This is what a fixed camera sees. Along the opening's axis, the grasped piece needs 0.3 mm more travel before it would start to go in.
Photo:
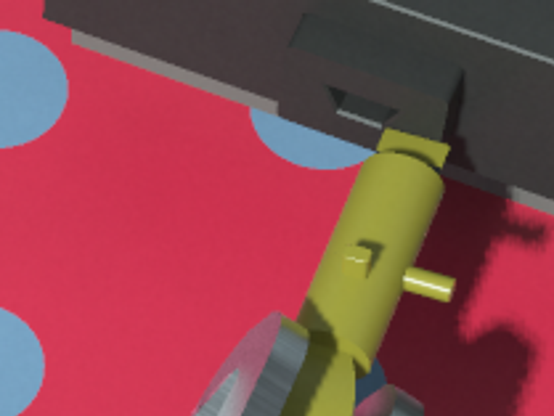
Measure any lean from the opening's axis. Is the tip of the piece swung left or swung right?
It's swung left.
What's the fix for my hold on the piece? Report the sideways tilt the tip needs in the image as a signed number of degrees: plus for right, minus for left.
2°
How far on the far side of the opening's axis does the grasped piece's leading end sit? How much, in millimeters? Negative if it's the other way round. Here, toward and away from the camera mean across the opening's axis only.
1.2
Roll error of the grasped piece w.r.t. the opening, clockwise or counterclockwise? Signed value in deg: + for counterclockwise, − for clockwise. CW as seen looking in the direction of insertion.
4
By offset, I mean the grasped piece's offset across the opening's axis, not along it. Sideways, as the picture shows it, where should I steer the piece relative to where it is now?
Further left
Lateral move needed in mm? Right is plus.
-7.9 mm
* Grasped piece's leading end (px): [417, 144]
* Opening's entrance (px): [360, 109]
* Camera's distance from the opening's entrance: 44.2 cm
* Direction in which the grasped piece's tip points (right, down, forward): [0.40, -0.82, 0.41]
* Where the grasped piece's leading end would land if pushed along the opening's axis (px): [418, 142]
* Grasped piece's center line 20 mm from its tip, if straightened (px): [355, 272]
